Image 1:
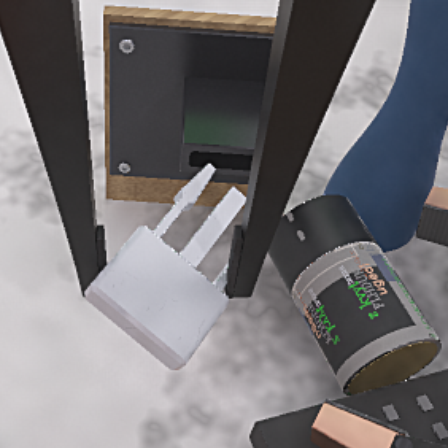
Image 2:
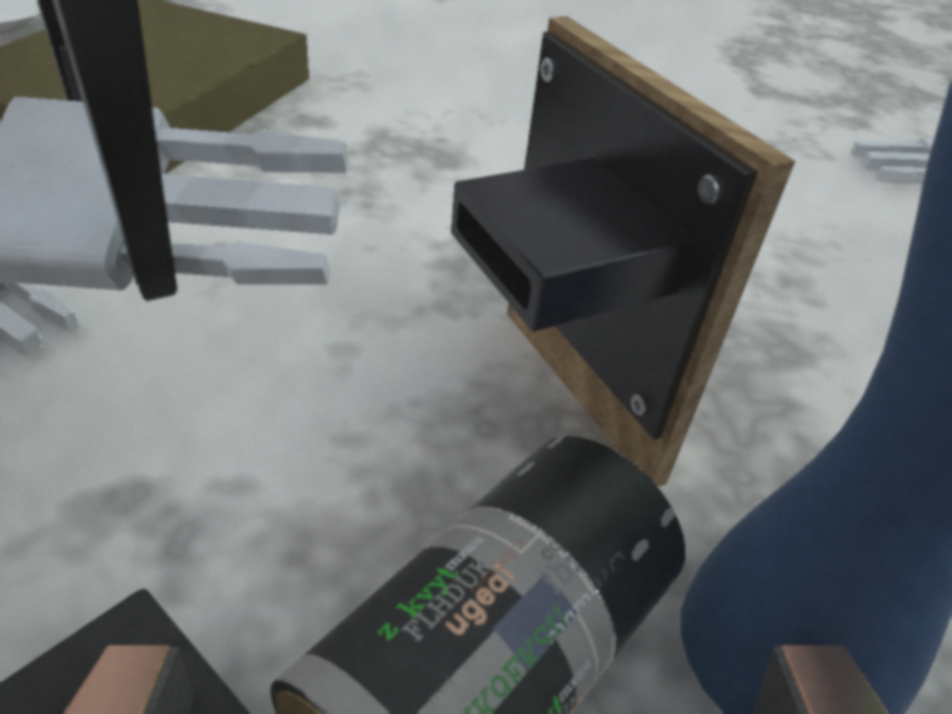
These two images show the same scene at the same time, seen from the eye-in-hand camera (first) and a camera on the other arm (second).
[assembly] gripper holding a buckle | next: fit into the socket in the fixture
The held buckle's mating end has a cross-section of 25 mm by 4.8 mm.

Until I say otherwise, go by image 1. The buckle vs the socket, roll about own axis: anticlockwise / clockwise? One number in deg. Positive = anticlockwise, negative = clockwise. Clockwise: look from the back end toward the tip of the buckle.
-23
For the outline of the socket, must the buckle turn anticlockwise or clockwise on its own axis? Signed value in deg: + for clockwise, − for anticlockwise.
-23
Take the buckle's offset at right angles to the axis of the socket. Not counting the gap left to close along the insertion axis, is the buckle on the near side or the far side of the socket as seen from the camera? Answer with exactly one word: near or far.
near
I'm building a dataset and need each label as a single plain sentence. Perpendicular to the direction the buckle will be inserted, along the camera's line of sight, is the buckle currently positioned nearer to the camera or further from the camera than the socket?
It is positioned nearer to the camera.
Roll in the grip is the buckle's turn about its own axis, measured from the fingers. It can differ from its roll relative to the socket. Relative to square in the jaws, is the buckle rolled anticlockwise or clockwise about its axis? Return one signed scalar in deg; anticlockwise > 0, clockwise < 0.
-25
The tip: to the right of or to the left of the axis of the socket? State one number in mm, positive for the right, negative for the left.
+1.0
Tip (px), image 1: (237, 196)
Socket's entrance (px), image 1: (232, 161)
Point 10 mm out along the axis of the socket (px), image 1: (233, 186)
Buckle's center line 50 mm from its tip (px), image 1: (134, 329)
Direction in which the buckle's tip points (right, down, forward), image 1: [0.54, -0.73, 0.41]
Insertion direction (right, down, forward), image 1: [0.06, -0.87, 0.50]
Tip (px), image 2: (336, 211)
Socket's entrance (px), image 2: (491, 253)
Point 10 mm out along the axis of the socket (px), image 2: (437, 265)
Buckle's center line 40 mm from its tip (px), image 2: (63, 190)
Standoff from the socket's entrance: 26.5 mm
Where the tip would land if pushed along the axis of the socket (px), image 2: (495, 183)
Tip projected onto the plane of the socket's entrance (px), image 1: (235, 127)
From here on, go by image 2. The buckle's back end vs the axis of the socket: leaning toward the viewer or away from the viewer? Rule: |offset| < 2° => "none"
Away
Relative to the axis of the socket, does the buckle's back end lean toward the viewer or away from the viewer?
Away
